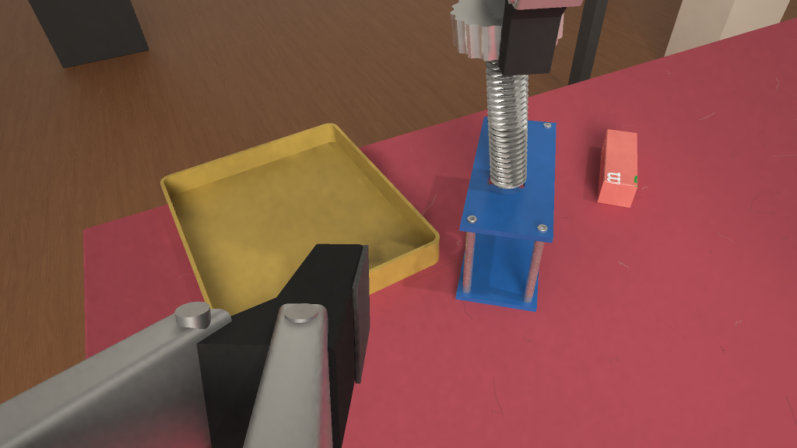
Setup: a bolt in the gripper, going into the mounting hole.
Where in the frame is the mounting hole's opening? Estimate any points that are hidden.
x=505, y=182

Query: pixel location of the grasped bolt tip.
x=508, y=178

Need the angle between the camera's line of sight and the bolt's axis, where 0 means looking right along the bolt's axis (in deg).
52°

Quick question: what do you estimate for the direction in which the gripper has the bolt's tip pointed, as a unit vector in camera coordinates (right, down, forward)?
[0.15, 0.73, 0.66]

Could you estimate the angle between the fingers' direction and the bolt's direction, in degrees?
7°

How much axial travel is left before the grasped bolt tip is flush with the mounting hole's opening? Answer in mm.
4.3 mm

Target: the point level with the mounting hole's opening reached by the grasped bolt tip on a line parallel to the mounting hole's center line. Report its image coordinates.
x=507, y=184

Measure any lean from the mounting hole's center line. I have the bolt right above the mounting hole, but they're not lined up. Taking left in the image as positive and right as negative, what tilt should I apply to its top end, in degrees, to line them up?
-7°

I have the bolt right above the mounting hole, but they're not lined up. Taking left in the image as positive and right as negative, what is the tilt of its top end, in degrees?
7°

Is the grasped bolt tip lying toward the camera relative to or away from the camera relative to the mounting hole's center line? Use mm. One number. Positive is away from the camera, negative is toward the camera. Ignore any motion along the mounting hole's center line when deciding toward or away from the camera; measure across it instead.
-2.0

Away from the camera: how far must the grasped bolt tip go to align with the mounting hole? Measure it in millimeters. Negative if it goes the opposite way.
2.0

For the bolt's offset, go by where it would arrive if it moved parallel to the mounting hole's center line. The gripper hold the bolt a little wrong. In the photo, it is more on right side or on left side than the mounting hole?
Right side

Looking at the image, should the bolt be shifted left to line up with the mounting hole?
Yes

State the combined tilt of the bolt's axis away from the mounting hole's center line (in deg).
7°
